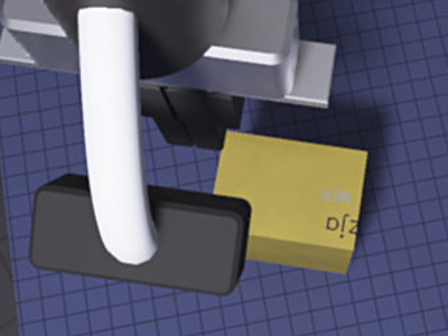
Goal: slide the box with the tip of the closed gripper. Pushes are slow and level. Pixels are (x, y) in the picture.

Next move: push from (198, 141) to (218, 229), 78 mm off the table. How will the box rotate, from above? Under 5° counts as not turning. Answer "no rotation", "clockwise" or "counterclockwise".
counterclockwise
